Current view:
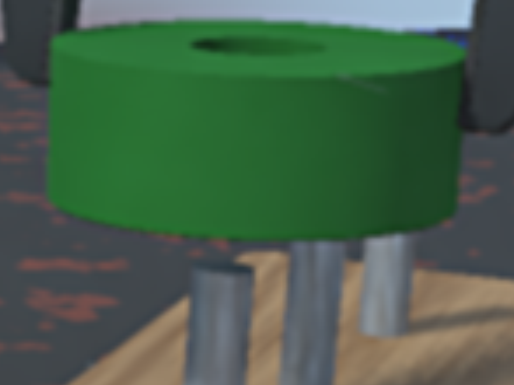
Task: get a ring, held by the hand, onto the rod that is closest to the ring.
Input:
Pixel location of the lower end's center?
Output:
(250, 202)
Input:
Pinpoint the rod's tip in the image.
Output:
(223, 267)
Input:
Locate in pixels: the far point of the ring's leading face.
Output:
(253, 167)
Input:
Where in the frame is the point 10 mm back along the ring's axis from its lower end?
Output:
(255, 104)
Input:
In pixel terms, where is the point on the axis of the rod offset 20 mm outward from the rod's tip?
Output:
(239, 74)
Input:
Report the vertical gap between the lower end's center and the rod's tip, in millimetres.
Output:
7.3
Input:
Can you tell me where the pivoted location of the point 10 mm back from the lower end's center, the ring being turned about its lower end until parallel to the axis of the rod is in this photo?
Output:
(258, 105)
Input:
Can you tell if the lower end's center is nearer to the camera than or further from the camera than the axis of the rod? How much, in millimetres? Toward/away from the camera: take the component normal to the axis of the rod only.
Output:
2.0 mm nearer
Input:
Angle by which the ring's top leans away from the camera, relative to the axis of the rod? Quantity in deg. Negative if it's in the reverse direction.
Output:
+0.4
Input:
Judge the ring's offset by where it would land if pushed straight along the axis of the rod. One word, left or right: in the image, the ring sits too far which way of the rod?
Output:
right
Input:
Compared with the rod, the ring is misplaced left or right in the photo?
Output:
Right
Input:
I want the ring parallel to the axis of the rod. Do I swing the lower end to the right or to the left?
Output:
Left
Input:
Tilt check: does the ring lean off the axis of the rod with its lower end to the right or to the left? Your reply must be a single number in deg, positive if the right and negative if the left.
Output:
+2.2
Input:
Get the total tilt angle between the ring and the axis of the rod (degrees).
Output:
2.2
